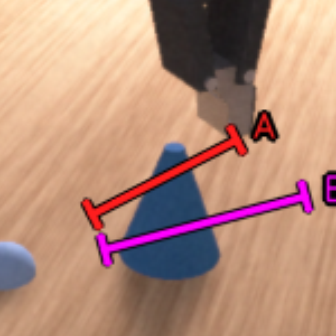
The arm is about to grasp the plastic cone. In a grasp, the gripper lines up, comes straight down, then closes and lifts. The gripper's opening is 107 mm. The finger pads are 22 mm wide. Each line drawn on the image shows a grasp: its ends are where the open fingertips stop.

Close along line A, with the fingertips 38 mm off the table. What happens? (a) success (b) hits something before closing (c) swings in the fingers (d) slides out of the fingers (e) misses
a
